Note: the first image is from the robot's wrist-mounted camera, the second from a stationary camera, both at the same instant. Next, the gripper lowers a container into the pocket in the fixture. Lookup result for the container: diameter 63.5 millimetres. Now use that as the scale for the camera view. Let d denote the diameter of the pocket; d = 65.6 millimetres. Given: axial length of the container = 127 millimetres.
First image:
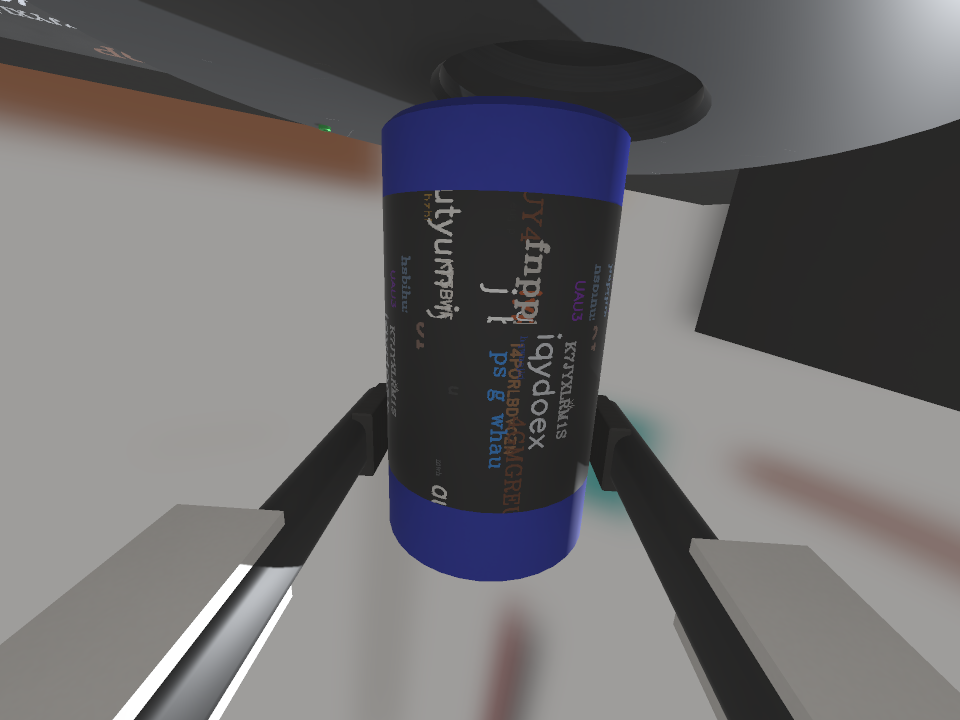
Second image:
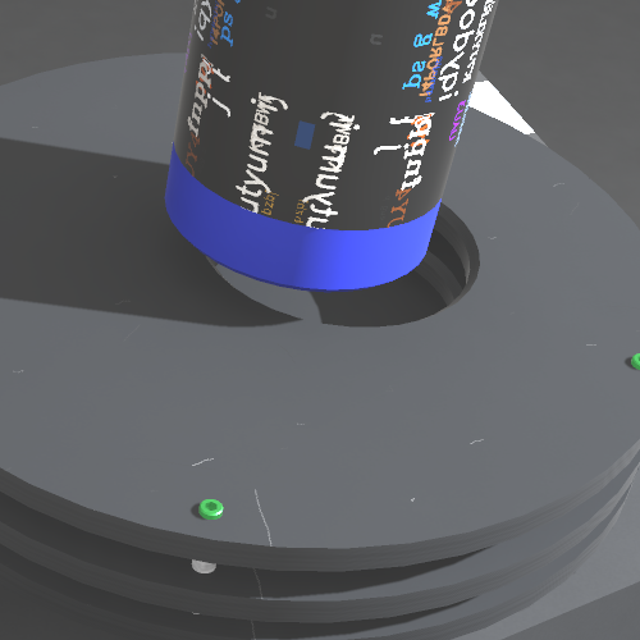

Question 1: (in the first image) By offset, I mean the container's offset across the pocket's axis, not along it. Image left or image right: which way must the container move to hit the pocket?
Image right
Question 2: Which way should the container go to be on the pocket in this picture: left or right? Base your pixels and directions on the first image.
right
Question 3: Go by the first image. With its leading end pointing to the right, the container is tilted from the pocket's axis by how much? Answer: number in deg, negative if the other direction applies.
-5
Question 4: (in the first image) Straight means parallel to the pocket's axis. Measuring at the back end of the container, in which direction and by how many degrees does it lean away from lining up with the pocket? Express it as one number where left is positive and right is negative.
-5°
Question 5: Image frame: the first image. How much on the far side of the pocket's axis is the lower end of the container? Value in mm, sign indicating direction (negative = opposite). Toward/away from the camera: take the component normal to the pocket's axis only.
-3
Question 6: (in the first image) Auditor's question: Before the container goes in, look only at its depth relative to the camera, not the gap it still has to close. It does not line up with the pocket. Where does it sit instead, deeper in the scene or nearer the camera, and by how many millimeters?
Nearer the camera, 3 mm
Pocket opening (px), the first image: [563, 107]
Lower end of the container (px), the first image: [504, 136]
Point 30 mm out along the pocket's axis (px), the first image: [544, 226]
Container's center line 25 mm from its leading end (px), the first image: [499, 235]
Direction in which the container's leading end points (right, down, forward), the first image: [0.04, -0.96, -0.27]
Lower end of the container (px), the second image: [295, 222]
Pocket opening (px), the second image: [339, 240]
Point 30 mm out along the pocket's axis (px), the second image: [358, 132]
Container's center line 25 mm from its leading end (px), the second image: [316, 126]
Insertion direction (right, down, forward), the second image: [-0.08, 0.72, 0.69]
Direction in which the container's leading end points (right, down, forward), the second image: [-0.14, 0.75, 0.64]
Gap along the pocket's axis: 9 mm
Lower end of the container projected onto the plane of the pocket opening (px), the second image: [290, 254]
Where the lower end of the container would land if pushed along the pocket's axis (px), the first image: [509, 97]
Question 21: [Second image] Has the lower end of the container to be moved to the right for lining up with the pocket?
Yes
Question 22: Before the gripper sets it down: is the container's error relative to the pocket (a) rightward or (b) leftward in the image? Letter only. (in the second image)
b
